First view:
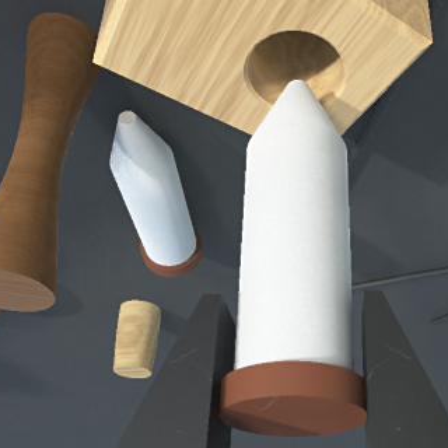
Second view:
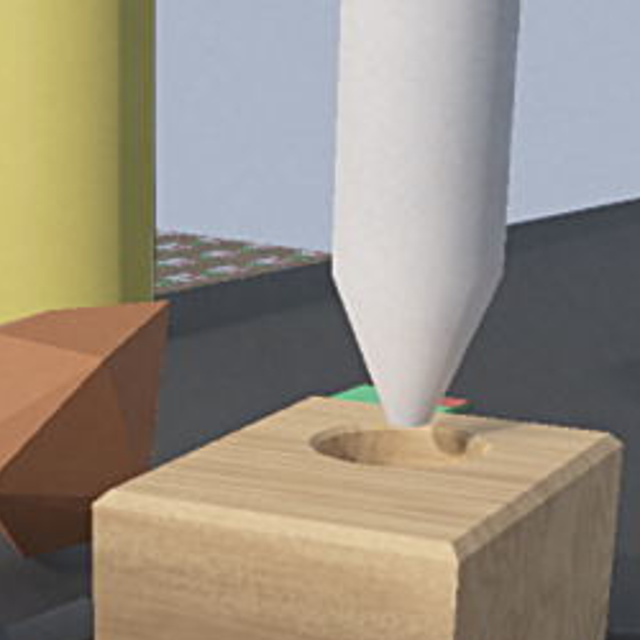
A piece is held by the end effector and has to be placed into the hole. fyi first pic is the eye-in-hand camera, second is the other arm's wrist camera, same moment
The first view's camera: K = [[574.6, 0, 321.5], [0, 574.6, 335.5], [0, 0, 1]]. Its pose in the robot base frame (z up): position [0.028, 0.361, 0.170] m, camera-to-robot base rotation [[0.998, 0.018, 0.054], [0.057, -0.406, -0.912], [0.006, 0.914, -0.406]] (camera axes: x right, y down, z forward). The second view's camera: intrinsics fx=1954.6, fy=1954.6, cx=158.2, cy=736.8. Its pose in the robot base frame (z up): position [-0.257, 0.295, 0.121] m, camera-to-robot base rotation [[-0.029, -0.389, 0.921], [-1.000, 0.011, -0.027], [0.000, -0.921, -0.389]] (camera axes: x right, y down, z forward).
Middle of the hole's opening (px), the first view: [295, 76]
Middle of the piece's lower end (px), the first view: [298, 89]
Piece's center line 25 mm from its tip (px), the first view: [297, 165]
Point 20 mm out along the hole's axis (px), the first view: [294, 135]
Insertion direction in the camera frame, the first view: [-0.01, -0.91, 0.41]
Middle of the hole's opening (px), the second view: [399, 444]
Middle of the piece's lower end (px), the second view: [409, 422]
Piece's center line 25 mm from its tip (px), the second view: [417, 252]
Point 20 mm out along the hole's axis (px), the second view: [406, 309]
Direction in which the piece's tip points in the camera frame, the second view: [0.00, 0.92, 0.39]
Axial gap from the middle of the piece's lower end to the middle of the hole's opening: 3.1 mm
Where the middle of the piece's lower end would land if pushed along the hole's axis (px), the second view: [408, 442]
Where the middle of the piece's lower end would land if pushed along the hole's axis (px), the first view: [298, 80]
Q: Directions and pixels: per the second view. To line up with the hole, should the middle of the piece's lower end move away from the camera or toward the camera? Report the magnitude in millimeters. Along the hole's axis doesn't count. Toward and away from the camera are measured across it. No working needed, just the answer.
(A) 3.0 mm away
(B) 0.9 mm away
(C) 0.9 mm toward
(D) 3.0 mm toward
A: C
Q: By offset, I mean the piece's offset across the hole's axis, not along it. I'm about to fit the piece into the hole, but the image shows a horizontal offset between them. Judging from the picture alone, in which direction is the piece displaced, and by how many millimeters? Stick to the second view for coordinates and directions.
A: Right, 1.3 mm.
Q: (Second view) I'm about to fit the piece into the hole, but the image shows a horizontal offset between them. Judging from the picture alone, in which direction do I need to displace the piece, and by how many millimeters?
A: Left, 1.3 mm.
